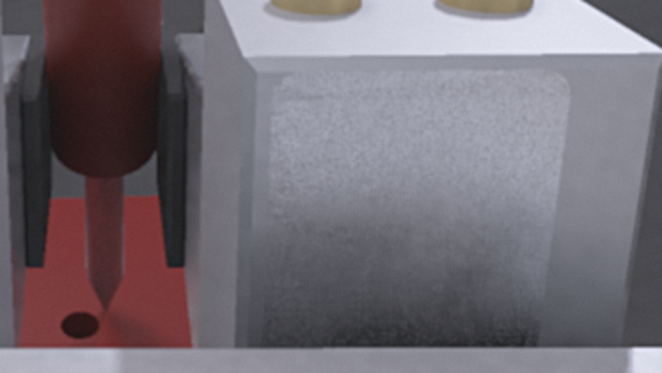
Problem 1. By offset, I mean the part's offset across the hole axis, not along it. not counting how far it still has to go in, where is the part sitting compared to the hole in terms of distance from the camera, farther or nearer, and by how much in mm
farther, 2 mm
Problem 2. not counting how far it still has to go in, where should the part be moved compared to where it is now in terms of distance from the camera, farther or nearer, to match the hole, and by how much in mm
nearer, 2 mm
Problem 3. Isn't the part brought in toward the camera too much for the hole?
No
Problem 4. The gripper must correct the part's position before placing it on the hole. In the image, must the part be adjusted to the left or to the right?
To the left
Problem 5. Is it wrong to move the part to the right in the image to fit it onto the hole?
Yes
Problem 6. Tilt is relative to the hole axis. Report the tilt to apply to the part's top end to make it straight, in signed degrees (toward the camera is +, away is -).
-12°
